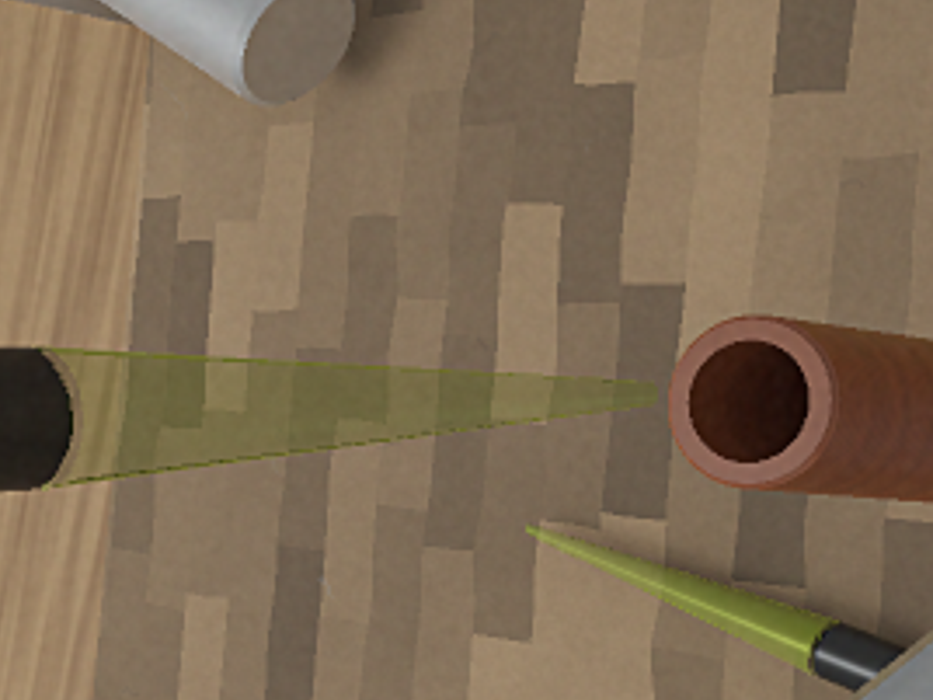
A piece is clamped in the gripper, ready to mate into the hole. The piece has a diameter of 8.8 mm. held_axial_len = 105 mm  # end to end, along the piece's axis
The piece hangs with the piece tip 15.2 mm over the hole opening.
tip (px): (648, 393)
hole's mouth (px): (747, 401)
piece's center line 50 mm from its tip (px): (74, 416)
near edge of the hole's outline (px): (809, 408)
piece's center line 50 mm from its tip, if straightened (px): (131, 336)
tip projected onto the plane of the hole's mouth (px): (772, 407)
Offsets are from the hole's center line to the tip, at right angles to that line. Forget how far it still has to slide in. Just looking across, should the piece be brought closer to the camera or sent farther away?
farther away
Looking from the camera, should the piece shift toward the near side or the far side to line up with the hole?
Far side
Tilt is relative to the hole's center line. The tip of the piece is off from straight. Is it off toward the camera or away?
toward
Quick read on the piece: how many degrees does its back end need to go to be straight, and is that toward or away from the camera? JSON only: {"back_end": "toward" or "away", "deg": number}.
{"back_end": "toward", "deg": 5.3}
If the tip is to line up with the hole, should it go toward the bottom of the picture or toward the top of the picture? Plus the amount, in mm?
up, 0.2 mm
